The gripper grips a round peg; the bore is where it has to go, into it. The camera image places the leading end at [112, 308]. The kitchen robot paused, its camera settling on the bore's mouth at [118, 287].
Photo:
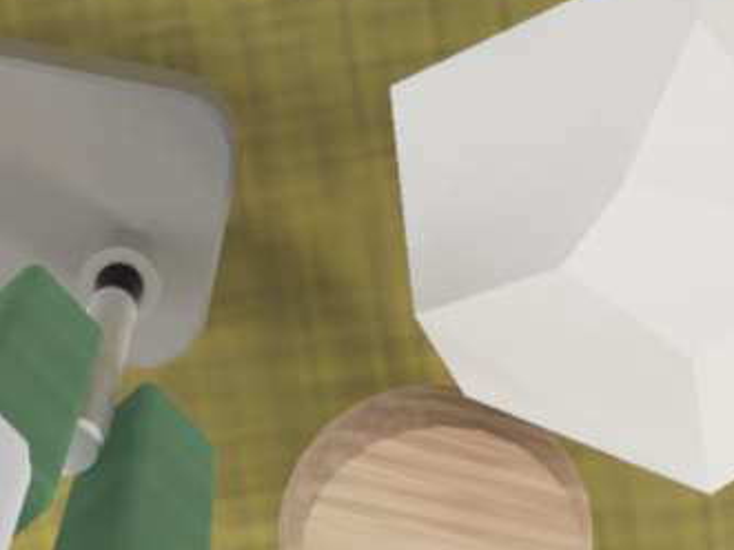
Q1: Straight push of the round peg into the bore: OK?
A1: Yes. It's lined up and straight, so push it straight in.

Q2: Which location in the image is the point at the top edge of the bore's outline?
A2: [118, 263]

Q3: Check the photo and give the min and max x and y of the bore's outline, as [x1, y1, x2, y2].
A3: [93, 263, 143, 311]

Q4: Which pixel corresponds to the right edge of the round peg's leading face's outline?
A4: [131, 309]

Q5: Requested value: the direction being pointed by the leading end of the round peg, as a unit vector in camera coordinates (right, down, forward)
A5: [0.04, -0.23, 0.97]

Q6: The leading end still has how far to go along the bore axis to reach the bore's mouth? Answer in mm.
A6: Can't tell exactly when looking along the axis: about 2 to 22 mm. A side view would settle it.

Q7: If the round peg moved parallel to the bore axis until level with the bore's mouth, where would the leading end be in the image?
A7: [118, 288]

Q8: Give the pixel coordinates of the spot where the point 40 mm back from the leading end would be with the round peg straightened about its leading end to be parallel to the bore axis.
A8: [78, 422]

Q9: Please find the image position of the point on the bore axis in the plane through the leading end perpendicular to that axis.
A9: [112, 308]
